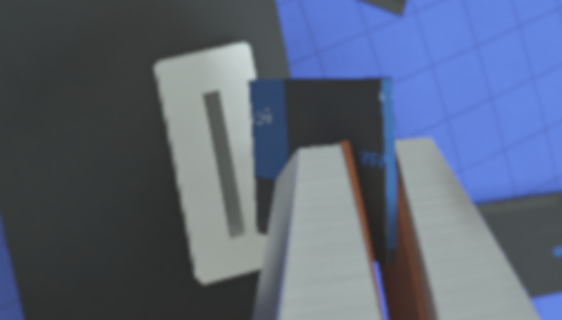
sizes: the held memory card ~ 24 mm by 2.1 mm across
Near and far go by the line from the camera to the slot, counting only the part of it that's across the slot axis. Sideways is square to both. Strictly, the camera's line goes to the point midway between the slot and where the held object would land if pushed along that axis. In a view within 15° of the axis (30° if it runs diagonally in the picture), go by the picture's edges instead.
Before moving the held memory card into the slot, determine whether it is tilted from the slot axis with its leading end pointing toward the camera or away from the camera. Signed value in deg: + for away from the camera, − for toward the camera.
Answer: -11.1
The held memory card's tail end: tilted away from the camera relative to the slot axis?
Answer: Yes
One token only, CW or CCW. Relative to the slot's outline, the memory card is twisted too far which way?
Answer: CW
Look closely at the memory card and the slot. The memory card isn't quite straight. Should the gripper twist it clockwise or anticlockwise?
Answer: anticlockwise
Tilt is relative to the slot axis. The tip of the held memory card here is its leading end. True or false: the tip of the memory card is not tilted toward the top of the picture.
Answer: True
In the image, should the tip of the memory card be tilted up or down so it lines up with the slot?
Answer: up
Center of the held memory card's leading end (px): (257, 156)
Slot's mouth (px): (225, 165)
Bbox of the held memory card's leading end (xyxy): [247, 78, 266, 233]
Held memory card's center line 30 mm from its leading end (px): (381, 170)
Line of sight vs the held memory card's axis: 33.4 degrees
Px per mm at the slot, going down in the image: 6.1
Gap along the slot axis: 8.2 mm
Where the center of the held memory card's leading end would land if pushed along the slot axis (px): (242, 148)
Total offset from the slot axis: 4.0 mm
